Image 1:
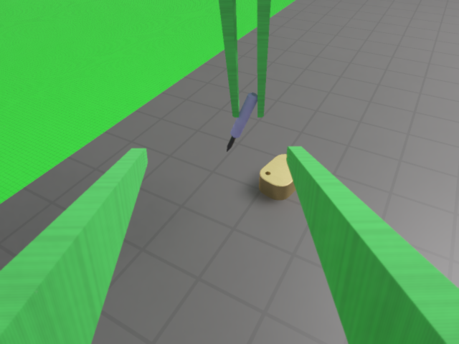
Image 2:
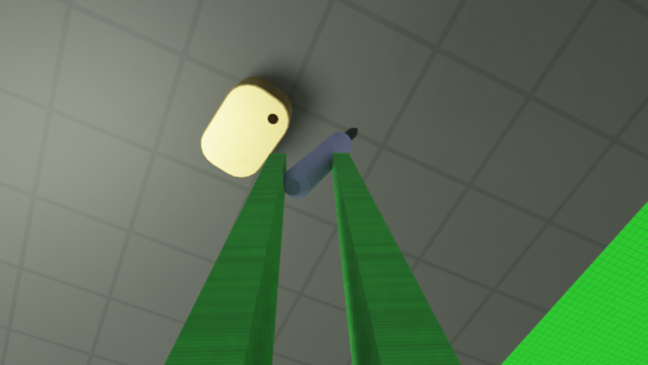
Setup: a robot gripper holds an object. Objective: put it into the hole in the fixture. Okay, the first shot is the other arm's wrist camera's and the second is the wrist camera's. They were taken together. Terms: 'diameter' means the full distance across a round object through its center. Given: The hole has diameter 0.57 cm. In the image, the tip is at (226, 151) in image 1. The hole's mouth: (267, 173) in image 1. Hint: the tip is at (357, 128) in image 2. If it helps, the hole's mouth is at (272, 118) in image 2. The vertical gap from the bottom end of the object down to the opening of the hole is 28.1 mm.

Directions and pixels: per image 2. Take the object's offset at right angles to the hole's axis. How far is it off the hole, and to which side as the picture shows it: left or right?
39 mm to the right
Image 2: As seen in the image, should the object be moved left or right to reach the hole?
Left
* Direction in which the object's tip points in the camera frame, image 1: [-0.35, 0.68, 0.65]
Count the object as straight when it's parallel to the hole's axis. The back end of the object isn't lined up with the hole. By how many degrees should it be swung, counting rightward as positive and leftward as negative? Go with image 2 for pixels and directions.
+21°
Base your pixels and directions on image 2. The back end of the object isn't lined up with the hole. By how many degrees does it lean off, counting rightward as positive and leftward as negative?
-21°
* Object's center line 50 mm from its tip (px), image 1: (247, 108)
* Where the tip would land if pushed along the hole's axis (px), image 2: (353, 111)
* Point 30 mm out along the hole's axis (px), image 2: (264, 138)
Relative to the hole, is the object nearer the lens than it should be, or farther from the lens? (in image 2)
Nearer
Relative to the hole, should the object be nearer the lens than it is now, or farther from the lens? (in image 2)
Farther
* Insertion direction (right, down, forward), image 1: [0.01, 0.75, 0.66]
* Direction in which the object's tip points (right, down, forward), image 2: [0.37, -0.38, 0.85]
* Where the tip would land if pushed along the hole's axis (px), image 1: (227, 174)
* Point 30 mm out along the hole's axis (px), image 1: (269, 149)
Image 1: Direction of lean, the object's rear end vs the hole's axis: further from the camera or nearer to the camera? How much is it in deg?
Nearer, 1°
